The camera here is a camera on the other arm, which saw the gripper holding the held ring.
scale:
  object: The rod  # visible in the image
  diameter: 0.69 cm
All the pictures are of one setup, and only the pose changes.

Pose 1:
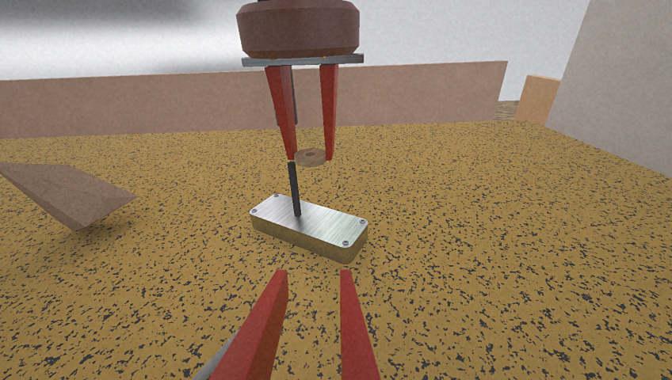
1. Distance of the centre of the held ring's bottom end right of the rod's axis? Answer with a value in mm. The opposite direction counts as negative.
16.9
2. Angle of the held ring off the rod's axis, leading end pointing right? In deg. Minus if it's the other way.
0
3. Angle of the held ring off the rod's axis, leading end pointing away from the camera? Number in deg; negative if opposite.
1

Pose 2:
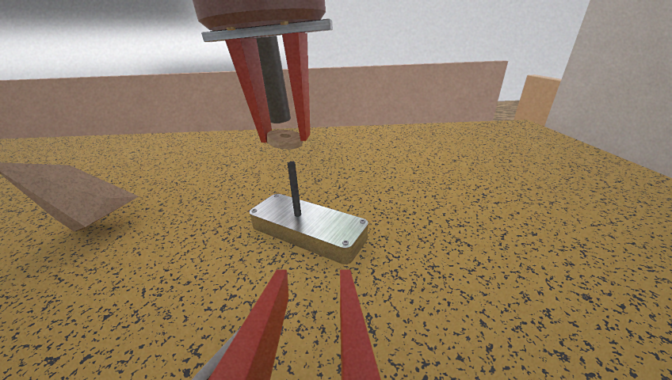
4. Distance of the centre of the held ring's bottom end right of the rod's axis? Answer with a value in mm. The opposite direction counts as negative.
-2.8
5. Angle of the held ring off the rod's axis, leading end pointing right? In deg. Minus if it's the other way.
-10
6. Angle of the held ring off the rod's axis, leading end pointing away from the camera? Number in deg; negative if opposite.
3

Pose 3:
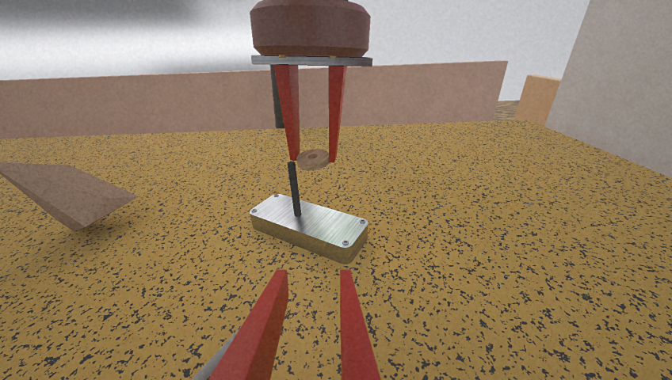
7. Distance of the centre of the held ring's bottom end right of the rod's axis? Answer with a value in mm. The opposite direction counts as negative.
19.0
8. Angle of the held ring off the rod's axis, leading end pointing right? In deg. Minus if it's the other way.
4
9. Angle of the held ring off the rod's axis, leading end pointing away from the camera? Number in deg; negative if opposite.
4

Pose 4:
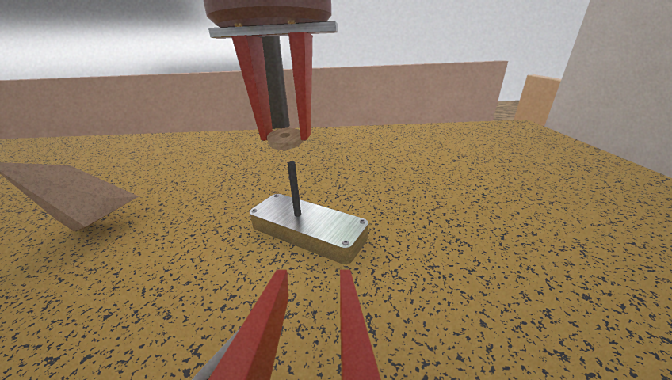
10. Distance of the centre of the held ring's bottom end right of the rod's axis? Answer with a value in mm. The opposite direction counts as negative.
-2.1
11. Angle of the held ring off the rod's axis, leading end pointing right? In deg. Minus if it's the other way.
1
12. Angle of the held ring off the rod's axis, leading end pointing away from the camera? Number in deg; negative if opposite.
7

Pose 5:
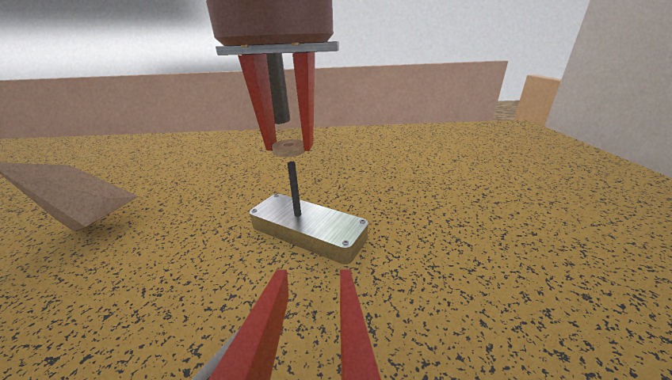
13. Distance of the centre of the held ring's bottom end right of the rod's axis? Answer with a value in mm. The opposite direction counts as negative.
0.0
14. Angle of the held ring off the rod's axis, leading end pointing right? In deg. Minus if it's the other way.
0
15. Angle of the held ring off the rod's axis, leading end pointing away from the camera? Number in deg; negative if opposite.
0

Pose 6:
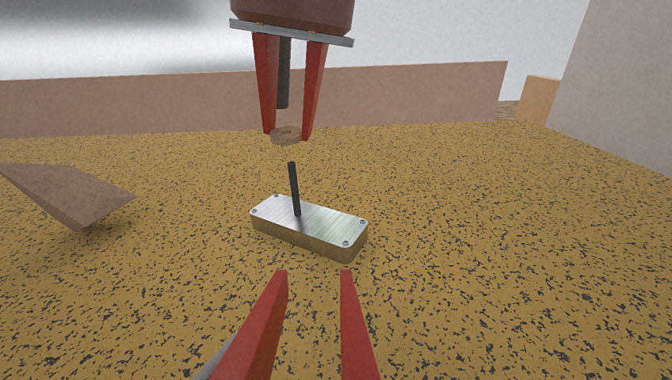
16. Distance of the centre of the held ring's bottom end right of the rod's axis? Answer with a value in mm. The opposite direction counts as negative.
-0.7
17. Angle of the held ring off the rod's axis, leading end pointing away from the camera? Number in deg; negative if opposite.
5

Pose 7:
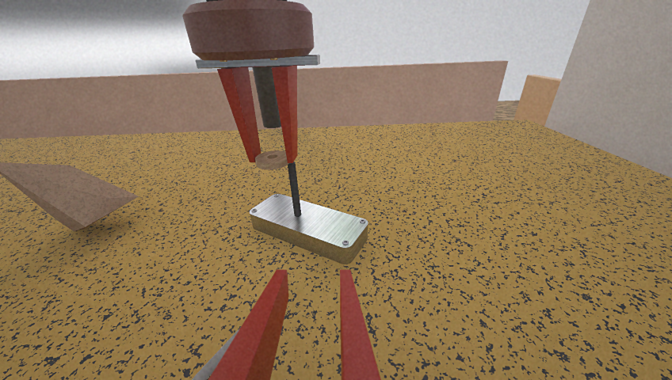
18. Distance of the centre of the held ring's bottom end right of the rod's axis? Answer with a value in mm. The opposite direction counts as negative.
-14.7
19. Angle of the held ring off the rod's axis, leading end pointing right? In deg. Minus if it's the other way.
0
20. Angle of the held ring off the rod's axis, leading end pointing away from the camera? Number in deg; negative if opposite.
0

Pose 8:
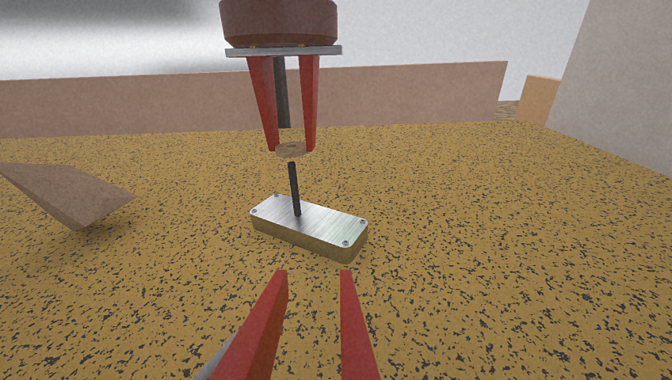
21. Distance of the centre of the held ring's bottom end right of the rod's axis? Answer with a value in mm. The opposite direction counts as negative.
2.0
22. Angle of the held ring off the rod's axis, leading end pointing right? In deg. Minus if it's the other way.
1
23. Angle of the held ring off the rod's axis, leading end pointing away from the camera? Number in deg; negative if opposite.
-3
